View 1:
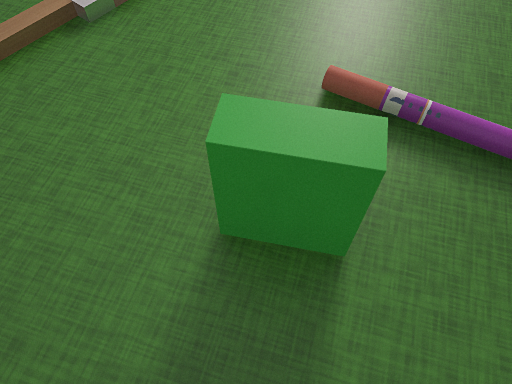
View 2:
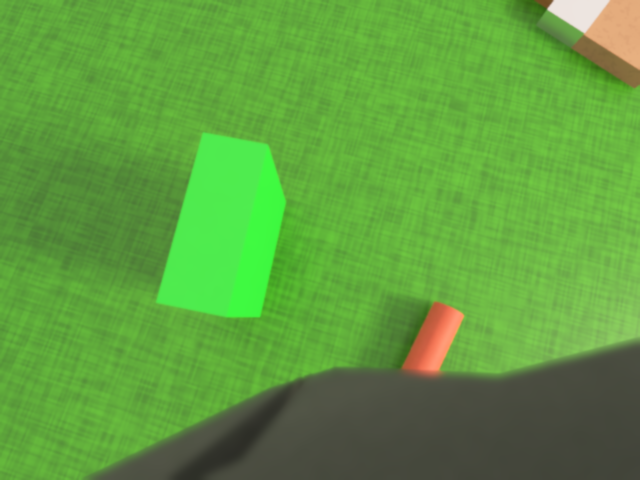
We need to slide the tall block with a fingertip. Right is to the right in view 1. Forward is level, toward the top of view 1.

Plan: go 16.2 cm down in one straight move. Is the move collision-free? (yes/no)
no
